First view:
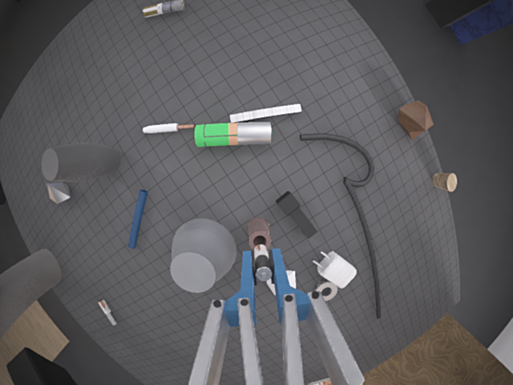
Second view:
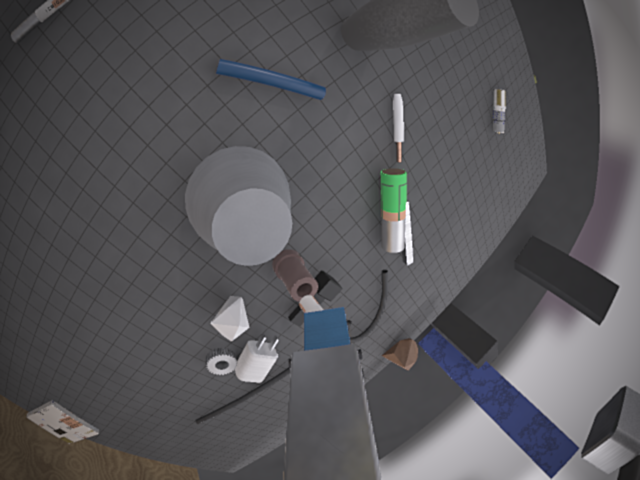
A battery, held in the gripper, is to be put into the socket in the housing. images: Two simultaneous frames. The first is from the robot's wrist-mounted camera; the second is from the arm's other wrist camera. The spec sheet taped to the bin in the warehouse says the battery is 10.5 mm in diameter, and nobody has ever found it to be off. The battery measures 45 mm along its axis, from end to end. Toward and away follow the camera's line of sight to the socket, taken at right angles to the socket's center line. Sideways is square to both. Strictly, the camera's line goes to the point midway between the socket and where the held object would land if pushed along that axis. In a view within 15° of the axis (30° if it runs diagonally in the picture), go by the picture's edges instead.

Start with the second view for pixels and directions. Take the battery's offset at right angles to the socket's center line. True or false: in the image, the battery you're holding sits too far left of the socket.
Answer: True

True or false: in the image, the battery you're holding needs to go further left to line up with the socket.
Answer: False
